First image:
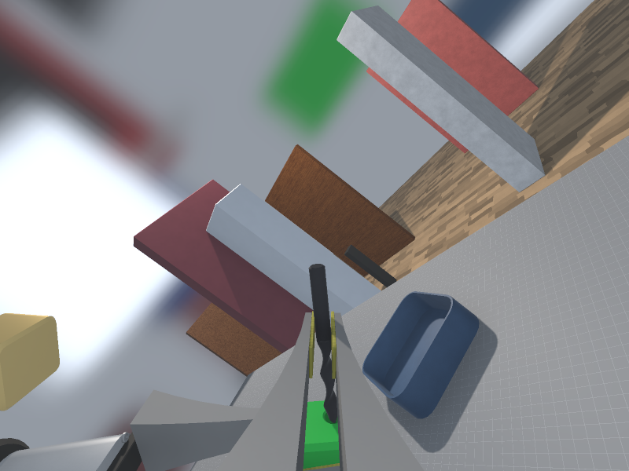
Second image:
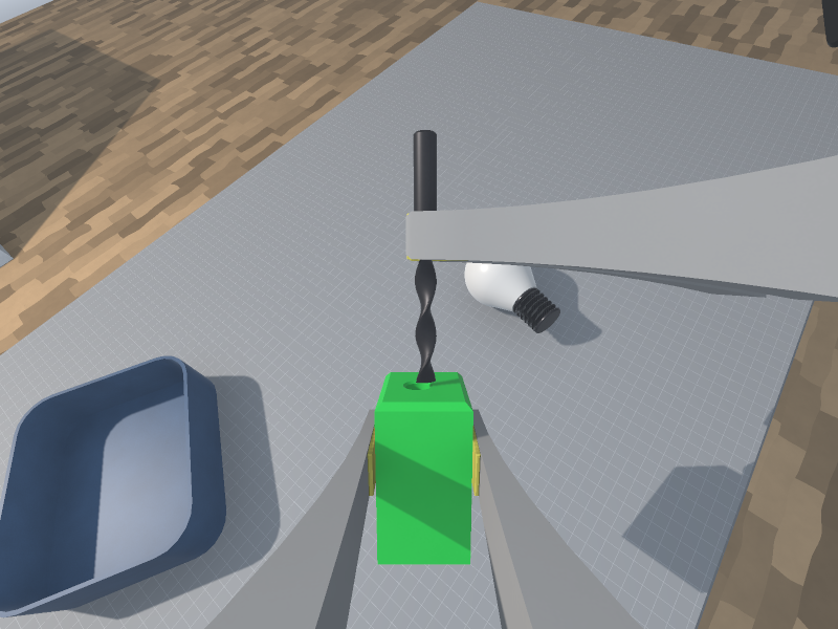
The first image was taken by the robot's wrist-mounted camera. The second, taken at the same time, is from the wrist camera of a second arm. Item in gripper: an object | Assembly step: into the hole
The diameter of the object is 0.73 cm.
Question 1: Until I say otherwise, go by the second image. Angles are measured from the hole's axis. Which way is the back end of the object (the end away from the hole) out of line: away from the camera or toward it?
Toward it
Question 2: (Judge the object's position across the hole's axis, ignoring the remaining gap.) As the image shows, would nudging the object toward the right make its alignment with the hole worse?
Yes
